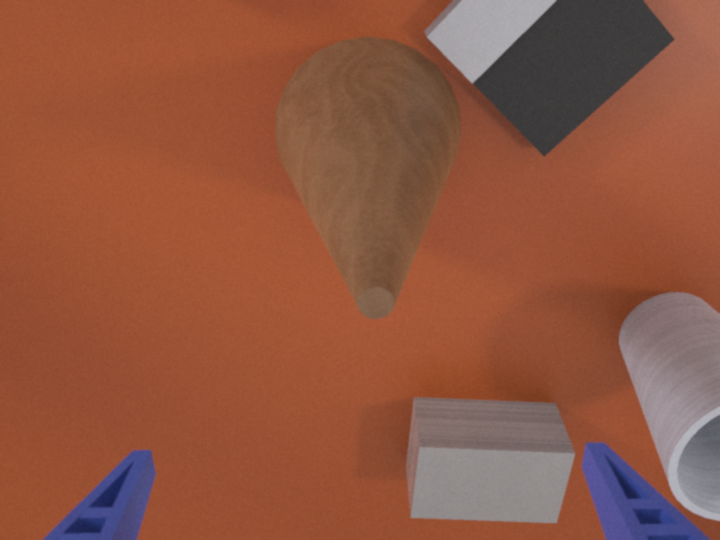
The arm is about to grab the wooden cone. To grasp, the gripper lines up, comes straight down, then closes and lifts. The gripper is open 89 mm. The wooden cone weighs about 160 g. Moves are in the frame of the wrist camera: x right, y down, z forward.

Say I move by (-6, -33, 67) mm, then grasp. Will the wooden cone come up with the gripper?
No.
